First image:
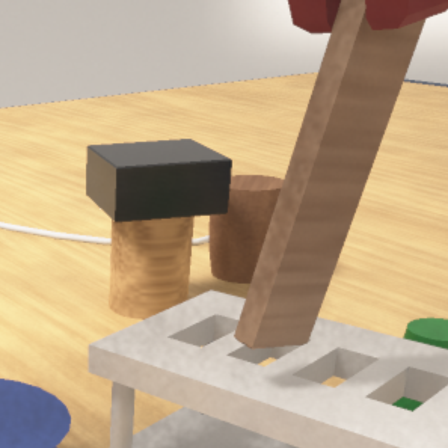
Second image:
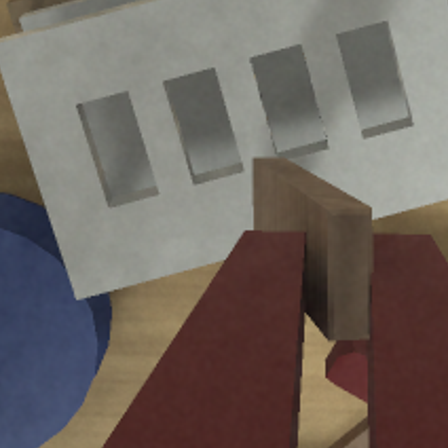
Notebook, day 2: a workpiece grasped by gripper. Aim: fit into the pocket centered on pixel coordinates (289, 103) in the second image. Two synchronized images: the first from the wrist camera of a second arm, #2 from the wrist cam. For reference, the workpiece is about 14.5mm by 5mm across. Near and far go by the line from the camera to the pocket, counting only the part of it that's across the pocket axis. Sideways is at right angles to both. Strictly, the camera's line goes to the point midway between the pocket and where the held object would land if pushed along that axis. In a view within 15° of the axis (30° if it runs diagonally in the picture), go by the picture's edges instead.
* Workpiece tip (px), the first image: [270, 342]
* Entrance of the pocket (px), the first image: [336, 366]
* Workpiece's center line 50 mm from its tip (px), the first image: [367, 58]
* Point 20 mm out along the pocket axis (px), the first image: [353, 267]
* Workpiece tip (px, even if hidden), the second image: [268, 201]
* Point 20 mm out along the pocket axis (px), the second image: [296, 131]
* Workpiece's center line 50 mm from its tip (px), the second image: [320, 248]
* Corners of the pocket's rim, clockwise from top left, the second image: [249, 57], [301, 43], [329, 148], [278, 162]
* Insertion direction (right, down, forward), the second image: [-0.07, -0.24, 0.97]
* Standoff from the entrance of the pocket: 7.0 mm
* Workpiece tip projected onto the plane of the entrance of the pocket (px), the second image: [266, 189]
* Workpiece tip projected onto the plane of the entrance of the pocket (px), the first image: [265, 376]

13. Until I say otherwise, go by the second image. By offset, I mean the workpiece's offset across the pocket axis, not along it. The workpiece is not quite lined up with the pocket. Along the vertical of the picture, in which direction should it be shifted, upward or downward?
Upward

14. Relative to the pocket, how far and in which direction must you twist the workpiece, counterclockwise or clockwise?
Twist it 15° counterclockwise.

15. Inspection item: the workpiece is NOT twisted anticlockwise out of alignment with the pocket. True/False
True

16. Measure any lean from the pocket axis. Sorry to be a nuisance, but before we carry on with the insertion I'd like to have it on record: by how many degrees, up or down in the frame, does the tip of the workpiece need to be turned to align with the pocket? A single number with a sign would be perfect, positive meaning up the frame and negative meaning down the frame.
+10°

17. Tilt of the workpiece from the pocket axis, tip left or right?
Left

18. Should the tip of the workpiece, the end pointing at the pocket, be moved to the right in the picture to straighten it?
Yes

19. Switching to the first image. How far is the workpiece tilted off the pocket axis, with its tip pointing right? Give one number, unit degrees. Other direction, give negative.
-11

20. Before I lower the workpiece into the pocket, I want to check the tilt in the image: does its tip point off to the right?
No
